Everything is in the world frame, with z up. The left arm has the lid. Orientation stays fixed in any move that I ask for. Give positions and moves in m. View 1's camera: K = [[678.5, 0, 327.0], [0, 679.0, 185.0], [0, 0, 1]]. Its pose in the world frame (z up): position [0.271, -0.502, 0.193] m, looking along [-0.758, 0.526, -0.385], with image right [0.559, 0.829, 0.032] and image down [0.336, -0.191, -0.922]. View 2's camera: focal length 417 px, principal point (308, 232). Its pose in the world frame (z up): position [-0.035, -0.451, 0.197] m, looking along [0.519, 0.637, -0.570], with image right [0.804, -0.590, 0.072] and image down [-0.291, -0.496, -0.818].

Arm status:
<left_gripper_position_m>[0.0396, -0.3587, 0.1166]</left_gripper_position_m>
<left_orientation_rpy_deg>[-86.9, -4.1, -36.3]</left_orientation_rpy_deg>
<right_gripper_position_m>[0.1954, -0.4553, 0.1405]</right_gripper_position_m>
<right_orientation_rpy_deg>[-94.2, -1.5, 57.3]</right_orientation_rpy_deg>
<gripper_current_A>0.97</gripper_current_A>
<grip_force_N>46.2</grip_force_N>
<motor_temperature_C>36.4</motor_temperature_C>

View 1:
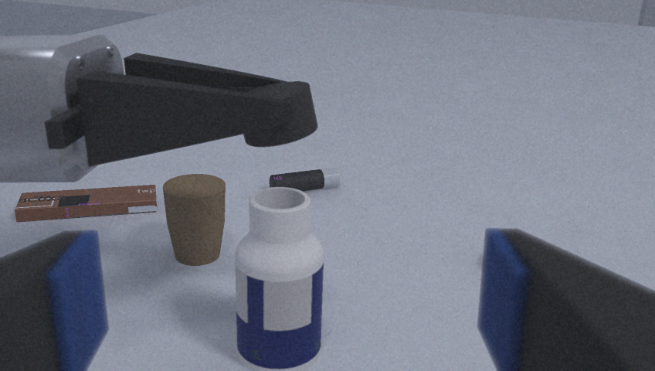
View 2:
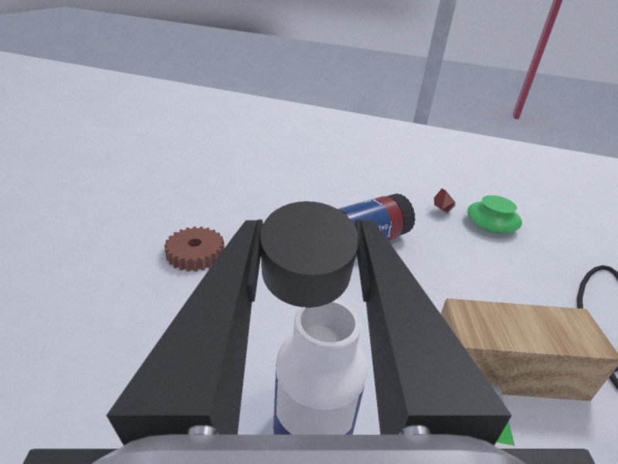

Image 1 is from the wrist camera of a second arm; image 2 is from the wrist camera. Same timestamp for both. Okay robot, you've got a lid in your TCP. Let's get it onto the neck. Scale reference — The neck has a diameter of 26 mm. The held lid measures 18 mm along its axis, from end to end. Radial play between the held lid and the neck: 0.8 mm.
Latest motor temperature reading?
36.4 C

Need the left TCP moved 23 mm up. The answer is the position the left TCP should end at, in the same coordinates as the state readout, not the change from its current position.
[0.0396, -0.3587, 0.1396]
